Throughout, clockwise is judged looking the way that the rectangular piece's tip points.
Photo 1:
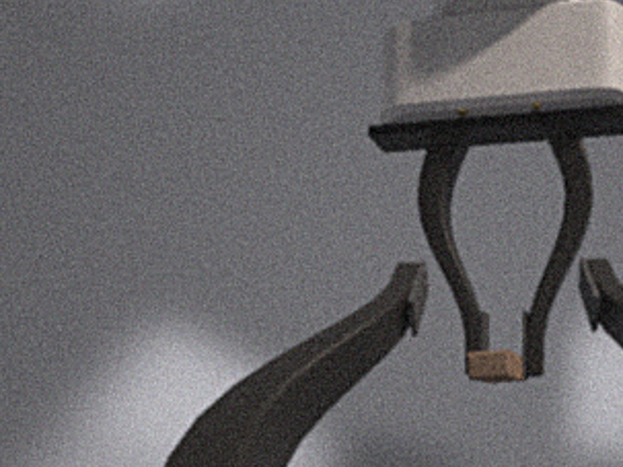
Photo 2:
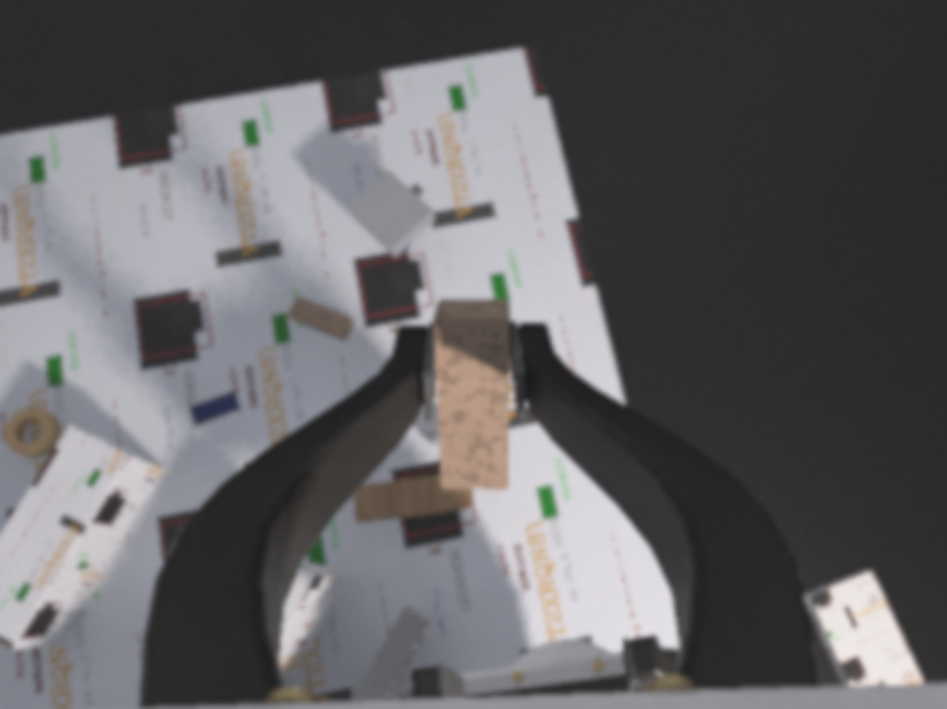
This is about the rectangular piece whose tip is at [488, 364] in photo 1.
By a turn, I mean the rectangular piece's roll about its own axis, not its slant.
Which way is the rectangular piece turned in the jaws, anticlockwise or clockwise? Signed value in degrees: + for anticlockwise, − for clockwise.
-4

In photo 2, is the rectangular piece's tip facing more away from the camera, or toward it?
Away

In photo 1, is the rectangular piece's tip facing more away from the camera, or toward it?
Toward
